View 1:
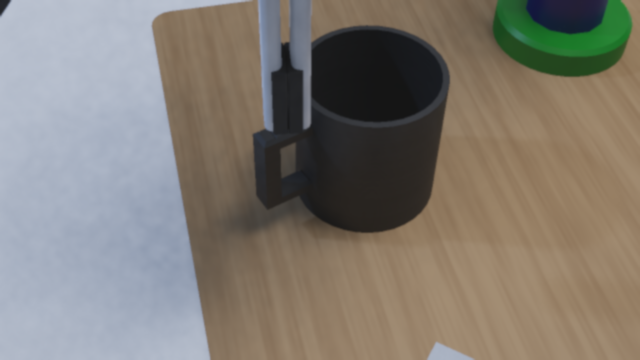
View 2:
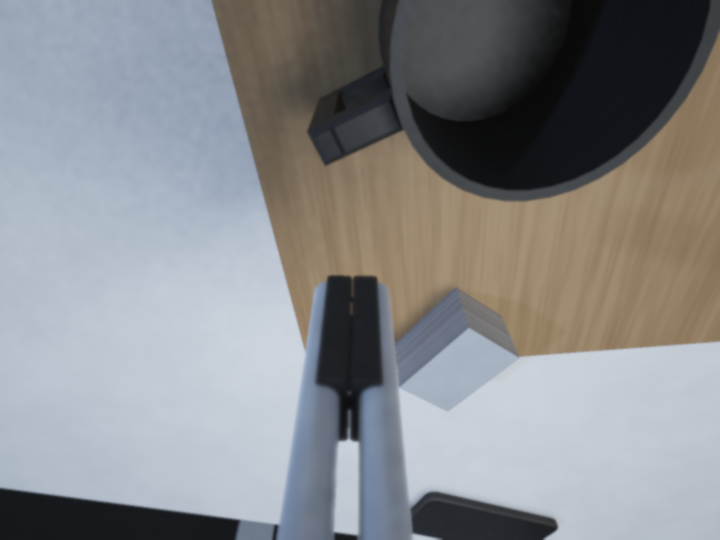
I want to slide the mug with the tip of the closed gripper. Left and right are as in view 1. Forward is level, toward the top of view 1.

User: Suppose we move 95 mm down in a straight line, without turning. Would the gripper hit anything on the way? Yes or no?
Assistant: No
